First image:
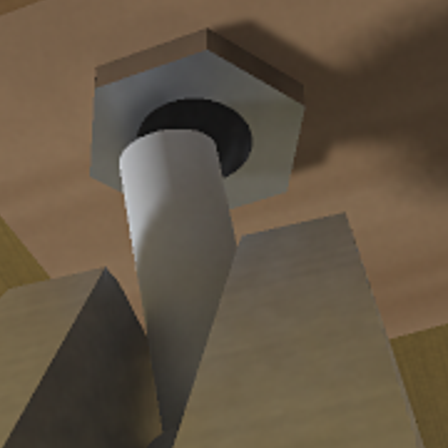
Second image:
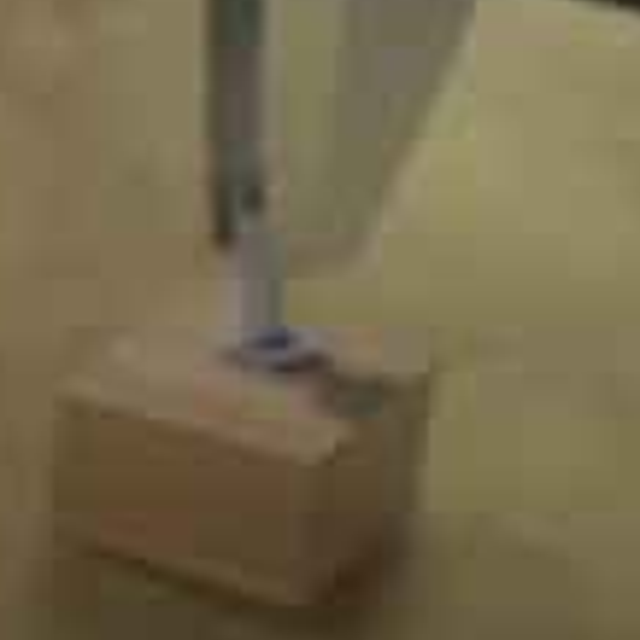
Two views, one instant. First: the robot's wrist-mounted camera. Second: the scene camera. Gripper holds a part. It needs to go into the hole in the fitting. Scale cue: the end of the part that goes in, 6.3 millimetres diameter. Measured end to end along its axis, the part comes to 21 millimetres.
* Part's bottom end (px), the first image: (168, 157)
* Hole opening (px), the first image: (194, 142)
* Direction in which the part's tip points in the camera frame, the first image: [-0.19, -0.84, 0.51]
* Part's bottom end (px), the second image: (255, 325)
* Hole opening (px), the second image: (266, 336)
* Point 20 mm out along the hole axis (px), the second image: (281, 196)
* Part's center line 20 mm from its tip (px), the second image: (262, 206)
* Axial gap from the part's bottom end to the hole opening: 1 mm
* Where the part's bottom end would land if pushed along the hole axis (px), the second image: (254, 332)
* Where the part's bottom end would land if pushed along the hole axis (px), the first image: (168, 146)
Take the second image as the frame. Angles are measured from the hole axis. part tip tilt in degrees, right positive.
2
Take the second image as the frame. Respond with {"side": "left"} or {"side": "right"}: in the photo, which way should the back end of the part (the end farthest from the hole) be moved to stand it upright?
{"side": "right"}
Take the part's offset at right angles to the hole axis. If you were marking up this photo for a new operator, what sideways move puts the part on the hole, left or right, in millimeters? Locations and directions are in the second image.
Right, 1 mm
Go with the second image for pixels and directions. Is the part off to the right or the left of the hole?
It's off to the left.
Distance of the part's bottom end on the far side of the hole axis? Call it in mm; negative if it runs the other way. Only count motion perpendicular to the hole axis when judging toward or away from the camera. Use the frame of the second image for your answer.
1
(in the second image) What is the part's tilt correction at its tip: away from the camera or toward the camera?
The tip needs 16° toward the camera.
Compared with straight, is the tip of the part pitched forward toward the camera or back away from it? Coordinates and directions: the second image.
The tip is pitched back away from the camera.
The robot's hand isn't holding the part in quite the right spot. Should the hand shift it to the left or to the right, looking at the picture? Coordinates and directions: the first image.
It should shift it to the right.
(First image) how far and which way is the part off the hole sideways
2 mm left
